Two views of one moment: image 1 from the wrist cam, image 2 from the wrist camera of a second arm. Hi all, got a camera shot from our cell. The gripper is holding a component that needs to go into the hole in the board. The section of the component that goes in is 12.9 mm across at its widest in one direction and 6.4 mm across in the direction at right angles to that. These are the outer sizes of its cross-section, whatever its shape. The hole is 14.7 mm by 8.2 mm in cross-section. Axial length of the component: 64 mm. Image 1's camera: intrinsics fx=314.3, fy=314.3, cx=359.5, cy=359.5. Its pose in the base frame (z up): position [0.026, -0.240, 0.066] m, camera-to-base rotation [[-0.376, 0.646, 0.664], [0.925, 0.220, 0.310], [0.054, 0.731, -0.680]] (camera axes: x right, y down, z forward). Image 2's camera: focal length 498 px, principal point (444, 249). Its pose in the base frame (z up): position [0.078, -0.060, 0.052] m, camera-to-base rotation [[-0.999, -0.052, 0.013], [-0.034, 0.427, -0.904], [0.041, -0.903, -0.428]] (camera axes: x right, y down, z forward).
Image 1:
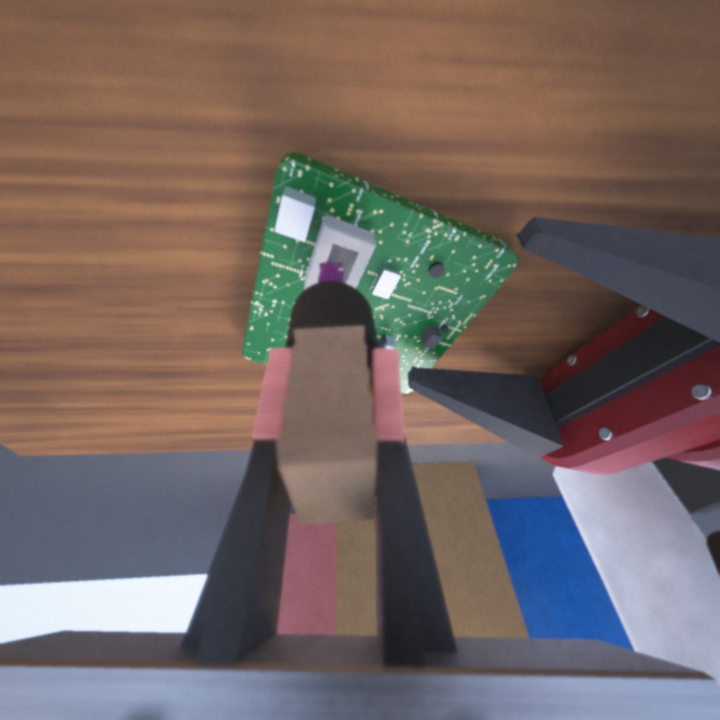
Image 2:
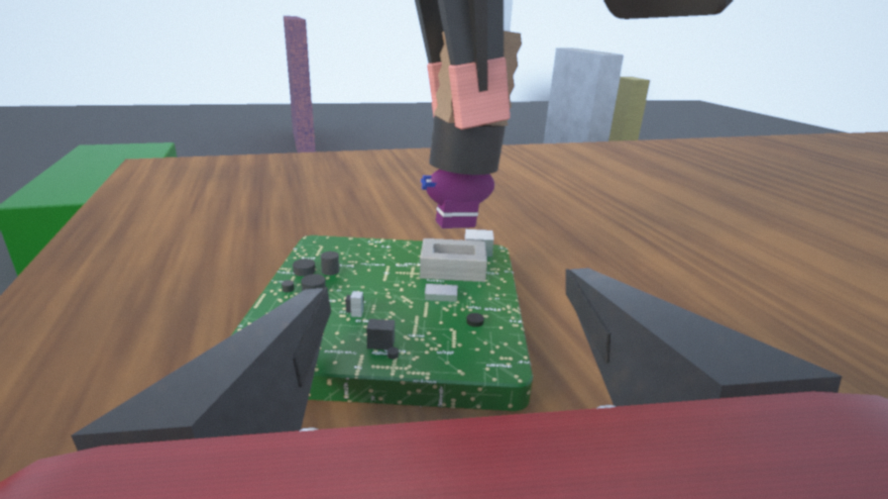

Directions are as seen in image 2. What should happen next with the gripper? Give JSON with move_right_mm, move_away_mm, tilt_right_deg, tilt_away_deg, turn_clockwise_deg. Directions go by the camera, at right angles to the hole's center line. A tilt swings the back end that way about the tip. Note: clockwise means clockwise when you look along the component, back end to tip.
{"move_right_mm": 0.0, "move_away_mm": -1.8, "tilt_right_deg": -5, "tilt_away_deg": -1, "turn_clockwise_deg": 23}
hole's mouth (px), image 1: (338, 268)
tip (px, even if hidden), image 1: (332, 282)
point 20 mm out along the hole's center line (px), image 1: (338, 307)
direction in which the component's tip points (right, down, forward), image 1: [-0.06, -0.67, 0.74]
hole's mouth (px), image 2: (454, 248)
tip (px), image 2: (455, 224)
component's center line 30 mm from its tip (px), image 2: (467, 140)
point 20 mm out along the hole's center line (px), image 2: (456, 195)
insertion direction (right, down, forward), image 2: [-0.04, 0.90, 0.43]
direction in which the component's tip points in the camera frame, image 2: [-0.12, 0.90, 0.41]
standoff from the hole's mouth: 8.5 mm
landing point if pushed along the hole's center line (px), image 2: (454, 246)
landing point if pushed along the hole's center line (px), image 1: (332, 266)
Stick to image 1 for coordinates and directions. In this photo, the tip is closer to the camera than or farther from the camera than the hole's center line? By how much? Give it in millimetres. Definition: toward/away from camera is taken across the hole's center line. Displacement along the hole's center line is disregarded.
closer, 0.6 mm
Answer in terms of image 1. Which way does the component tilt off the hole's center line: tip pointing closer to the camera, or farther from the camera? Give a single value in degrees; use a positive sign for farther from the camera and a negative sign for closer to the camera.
5
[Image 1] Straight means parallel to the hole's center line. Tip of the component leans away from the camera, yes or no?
Yes
